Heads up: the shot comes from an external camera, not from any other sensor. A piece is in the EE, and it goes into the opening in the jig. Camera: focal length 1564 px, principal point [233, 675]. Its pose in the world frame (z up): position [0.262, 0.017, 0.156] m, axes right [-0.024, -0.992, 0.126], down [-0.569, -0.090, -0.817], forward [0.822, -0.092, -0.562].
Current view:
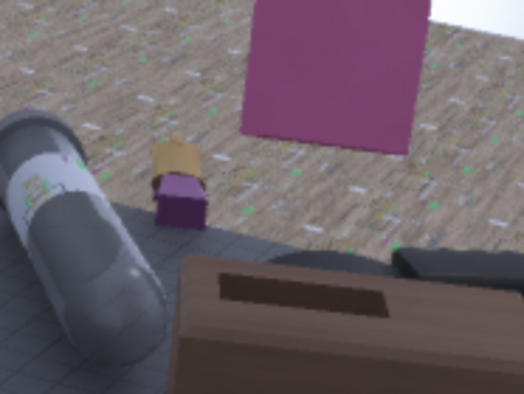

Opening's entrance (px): [303, 295]
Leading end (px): [323, 141]
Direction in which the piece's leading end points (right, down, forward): [-0.12, 0.89, 0.45]
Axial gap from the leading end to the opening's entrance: 28.3 mm
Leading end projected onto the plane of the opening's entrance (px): [300, 284]
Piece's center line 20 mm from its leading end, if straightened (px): [340, 31]

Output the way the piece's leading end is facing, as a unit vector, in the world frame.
[-0.13, 0.00, -0.99]

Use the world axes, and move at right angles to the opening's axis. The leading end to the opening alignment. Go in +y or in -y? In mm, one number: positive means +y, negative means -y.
-0.2

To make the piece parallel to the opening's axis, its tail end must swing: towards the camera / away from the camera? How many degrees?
Towards, 7°

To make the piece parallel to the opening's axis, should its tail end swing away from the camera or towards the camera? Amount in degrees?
Towards, 7°

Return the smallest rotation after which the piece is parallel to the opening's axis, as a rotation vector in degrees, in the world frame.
[0, -8, 0]

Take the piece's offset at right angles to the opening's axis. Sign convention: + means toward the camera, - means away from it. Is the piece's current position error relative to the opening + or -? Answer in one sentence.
The error is -.

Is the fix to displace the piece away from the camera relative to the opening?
No

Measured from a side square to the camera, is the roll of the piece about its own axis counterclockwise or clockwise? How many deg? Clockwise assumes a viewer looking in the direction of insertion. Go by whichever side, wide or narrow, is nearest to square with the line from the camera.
Counterclockwise, 1°

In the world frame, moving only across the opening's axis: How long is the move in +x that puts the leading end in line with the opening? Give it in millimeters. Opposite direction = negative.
-5.7

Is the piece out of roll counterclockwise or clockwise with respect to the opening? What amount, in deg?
Clockwise, 5°

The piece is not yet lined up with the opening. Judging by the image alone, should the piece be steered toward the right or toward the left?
Toward the right
